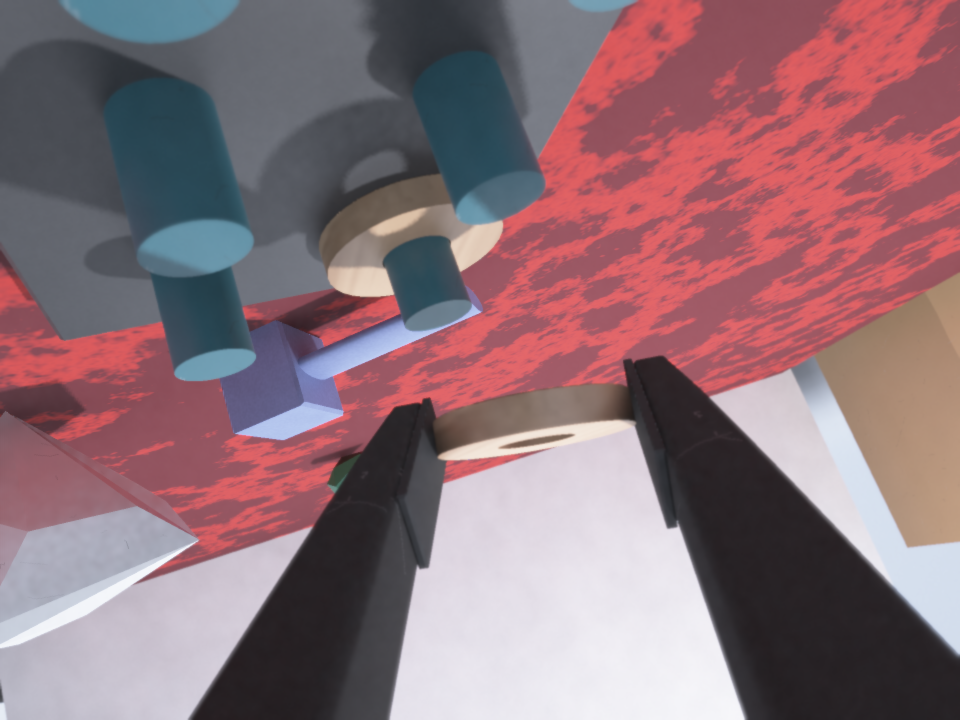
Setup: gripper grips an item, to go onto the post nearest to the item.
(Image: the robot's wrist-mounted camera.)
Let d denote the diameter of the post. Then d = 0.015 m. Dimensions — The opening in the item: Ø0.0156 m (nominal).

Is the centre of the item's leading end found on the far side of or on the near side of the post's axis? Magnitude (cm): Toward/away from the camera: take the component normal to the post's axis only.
near side, 0.20 cm
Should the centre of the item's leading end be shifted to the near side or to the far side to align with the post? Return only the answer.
far side
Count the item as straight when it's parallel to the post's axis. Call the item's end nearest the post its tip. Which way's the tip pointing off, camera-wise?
Toward the camera.
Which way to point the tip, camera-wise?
Away from the camera.
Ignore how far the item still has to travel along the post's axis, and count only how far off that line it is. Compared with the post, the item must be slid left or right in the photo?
Left
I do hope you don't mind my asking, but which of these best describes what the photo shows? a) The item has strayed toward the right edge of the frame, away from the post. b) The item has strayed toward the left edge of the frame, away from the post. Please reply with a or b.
a
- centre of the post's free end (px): (438, 316)
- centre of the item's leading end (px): (530, 406)
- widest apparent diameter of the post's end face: 71 px
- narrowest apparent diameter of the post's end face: 23 px
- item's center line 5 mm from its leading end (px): (534, 431)
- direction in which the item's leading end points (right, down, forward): [-0.16, -0.96, 0.21]
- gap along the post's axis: 2.53 cm
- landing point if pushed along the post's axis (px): (488, 294)
